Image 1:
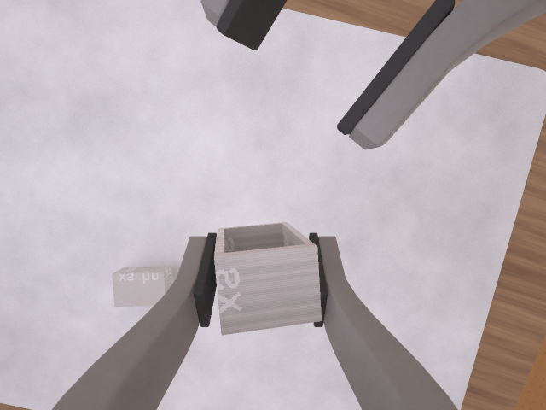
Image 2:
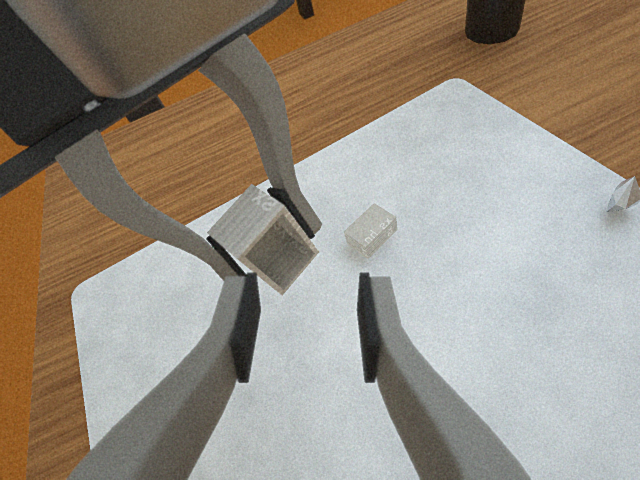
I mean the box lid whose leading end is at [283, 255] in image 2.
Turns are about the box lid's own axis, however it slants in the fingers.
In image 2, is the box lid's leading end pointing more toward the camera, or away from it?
Toward

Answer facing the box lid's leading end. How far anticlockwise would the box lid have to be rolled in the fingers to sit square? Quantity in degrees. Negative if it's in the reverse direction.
-8.7

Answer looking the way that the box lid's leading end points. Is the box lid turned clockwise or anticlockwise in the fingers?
Clockwise
